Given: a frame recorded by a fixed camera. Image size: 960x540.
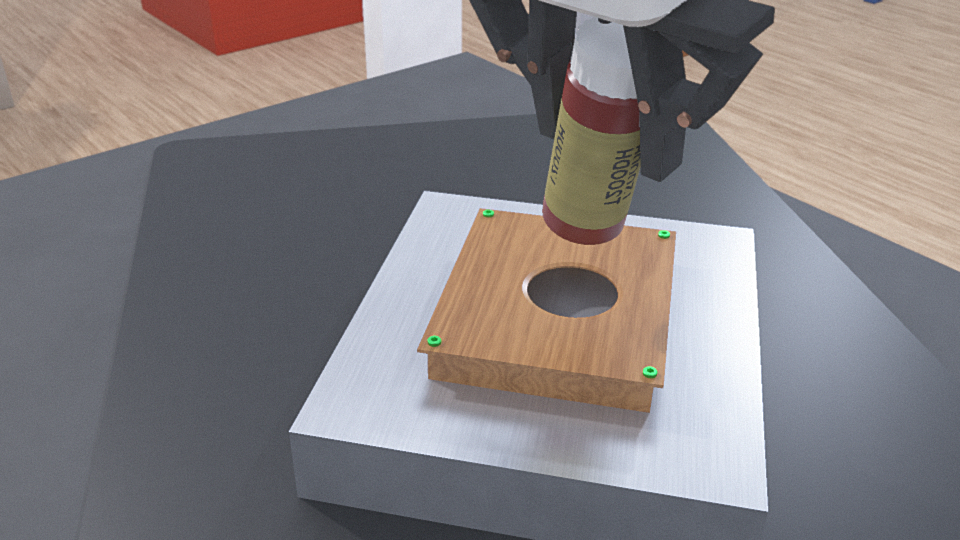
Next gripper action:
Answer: Swing the held part's top 6 deg left and 14 deg farther from the camera, pivoting on its leading end. Move the held part 4.7 mm farther from the camera. Then slide it straight in.
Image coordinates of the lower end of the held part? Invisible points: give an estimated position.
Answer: [582, 218]
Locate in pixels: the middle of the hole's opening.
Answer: [572, 289]
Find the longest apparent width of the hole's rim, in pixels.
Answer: 92 px
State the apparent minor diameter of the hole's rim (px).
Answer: 51 px
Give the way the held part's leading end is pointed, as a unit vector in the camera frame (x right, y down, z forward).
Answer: [-0.08, 0.67, 0.74]
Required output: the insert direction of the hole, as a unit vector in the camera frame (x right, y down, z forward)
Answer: [-0.01, 0.84, 0.55]
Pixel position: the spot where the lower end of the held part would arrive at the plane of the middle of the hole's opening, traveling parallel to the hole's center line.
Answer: [576, 295]
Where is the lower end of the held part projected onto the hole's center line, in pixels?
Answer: [578, 212]
